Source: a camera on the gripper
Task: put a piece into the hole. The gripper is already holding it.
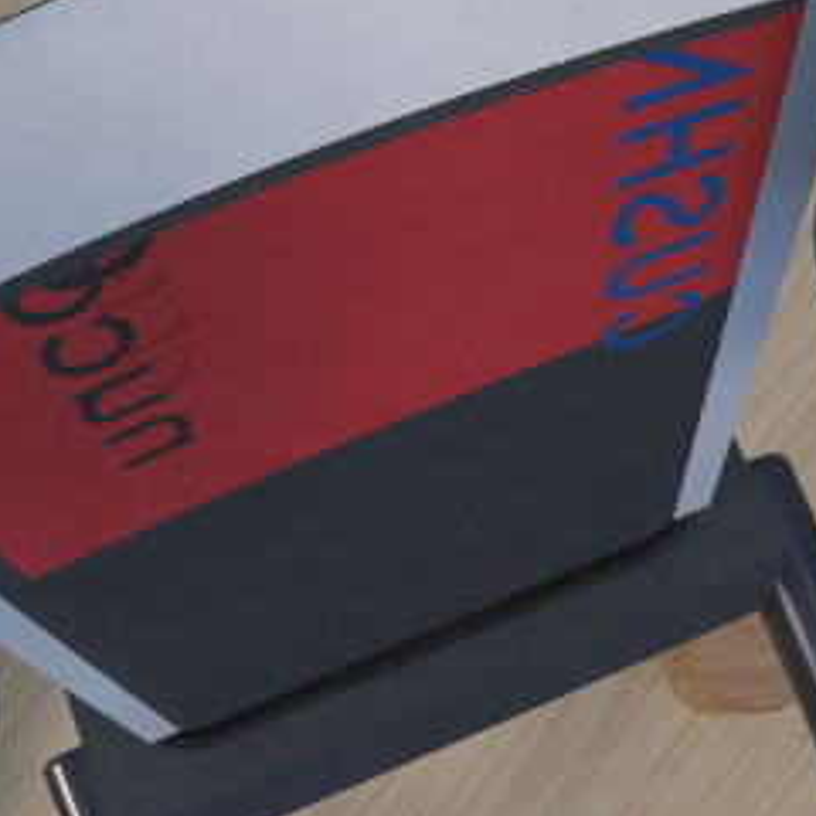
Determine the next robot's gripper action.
It's lined up and straight, so guide it straight in.
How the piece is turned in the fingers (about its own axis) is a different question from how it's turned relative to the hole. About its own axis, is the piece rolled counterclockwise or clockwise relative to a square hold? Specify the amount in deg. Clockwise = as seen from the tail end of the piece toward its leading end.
counterclockwise, 23°
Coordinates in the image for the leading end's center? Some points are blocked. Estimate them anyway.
(396, 552)
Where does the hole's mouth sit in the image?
(398, 558)
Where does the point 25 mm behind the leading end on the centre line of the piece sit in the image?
(372, 478)
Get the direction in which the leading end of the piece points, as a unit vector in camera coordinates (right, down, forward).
[0.00, 0.27, 0.96]
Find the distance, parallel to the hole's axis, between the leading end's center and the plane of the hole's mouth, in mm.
2.8 mm
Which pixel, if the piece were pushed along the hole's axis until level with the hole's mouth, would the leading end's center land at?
(399, 559)
